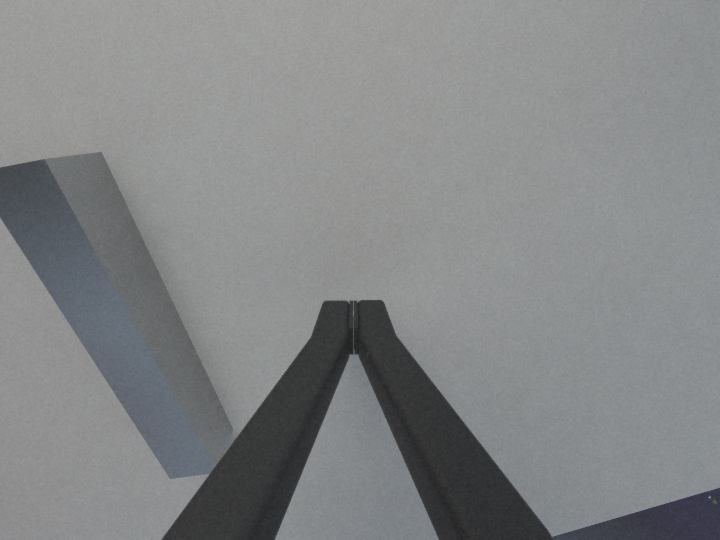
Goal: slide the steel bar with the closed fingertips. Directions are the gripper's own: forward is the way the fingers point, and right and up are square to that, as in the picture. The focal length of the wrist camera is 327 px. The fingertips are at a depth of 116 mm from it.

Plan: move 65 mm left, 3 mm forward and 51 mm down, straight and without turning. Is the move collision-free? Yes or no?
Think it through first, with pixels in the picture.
Path of the gripper's tip: [353, 313] to [202, 412]
Height above the table: 17 mm to 13 mm
After 69 mm, a finger hits the steel bar at [188, 423].
Answer: No
